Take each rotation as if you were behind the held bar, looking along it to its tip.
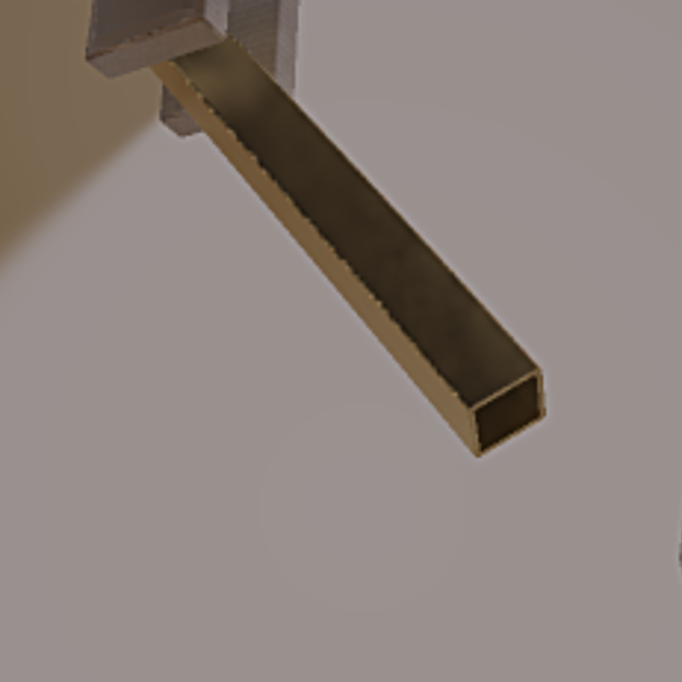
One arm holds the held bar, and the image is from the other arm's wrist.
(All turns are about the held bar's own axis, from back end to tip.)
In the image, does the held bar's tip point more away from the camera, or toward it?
Toward
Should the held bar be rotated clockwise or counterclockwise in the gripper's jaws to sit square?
Clockwise
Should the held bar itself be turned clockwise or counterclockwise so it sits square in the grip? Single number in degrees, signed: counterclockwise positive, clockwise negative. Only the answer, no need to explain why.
-23
